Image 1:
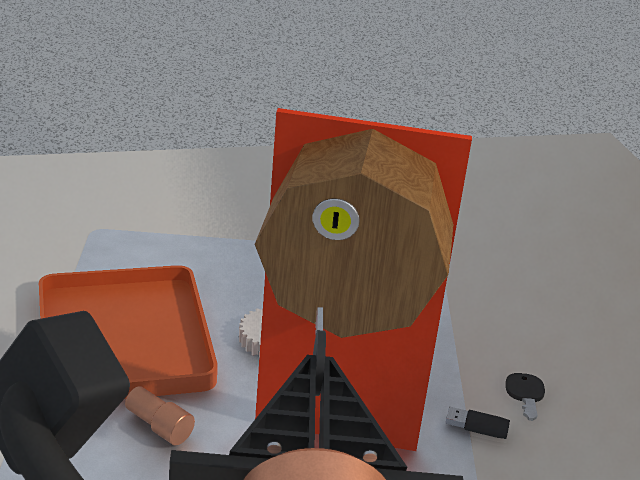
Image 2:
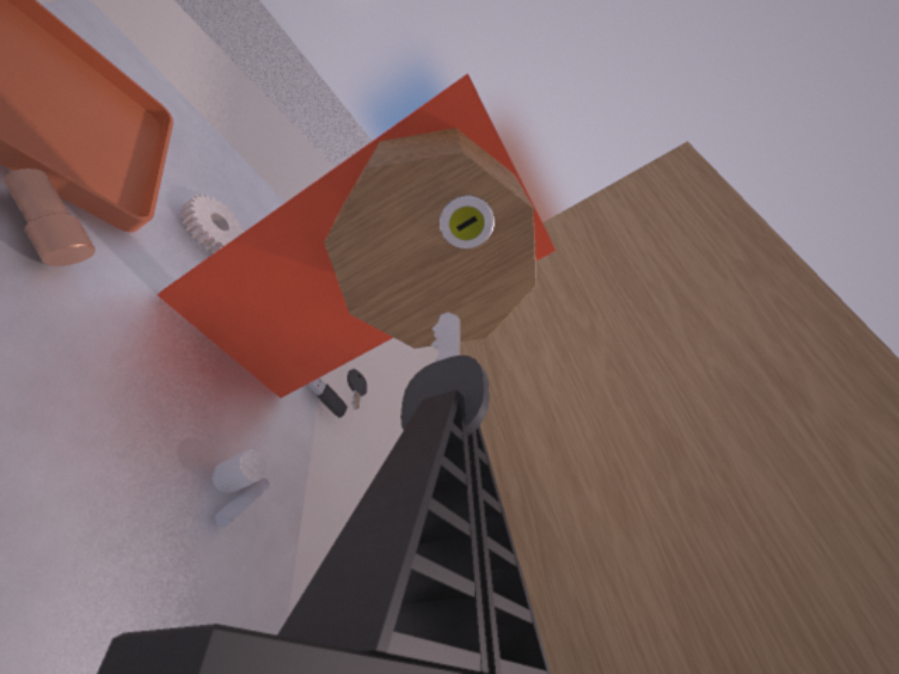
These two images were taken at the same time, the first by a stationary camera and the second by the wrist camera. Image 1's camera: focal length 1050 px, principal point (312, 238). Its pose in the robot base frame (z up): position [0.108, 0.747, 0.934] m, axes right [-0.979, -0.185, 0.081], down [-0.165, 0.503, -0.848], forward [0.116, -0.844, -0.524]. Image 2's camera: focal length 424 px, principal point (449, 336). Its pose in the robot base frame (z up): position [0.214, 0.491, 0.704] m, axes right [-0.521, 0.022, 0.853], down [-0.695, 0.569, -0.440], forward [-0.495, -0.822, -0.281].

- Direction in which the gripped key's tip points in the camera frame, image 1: [0.02, -0.65, 0.76]
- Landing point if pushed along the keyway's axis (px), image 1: (337, 244)

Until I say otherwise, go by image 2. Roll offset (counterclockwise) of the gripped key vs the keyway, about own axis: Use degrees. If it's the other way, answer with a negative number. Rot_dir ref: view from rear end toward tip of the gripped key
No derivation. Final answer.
-2.7
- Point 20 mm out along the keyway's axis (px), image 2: (470, 243)

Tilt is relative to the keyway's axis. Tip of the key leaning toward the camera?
Yes

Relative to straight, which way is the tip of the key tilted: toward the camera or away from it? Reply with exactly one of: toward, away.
toward

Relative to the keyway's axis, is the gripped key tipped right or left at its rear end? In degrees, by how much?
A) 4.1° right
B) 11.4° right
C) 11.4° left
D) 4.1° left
D

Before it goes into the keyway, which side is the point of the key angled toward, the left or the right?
It's angled toward the right.

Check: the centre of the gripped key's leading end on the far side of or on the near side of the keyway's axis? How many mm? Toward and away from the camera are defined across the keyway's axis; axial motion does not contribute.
Far side, 7.5 mm

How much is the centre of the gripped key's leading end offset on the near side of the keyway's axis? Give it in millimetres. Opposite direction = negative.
-7.5
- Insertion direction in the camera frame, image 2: [-0.03, -0.59, 0.81]
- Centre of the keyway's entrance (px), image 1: (335, 220)
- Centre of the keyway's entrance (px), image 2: (466, 223)
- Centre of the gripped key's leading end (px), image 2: (446, 315)
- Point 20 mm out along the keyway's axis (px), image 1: (329, 241)
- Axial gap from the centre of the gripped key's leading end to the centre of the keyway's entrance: 55.6 mm
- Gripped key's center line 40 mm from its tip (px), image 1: (317, 378)
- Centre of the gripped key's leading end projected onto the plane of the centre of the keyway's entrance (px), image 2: (442, 243)
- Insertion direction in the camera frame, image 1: [0.16, -0.51, 0.85]
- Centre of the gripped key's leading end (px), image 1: (319, 309)
